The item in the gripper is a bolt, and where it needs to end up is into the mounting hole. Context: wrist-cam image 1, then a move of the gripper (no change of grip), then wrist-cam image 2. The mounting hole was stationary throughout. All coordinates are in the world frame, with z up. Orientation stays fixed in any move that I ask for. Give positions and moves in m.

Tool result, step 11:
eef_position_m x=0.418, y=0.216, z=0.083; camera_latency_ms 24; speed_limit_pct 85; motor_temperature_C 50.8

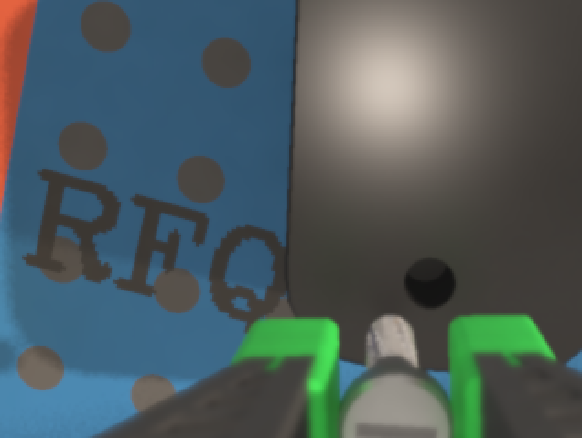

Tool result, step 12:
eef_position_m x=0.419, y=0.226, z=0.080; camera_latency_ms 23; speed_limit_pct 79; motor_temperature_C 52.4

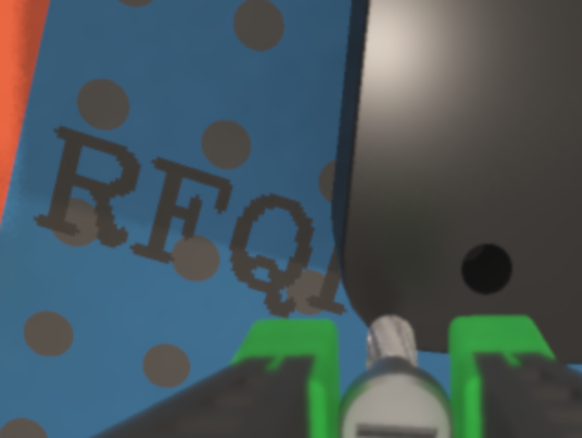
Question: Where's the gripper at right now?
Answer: x=0.419, y=0.226, z=0.080
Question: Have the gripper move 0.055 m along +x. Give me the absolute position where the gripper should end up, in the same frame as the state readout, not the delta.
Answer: x=0.474, y=0.226, z=0.080
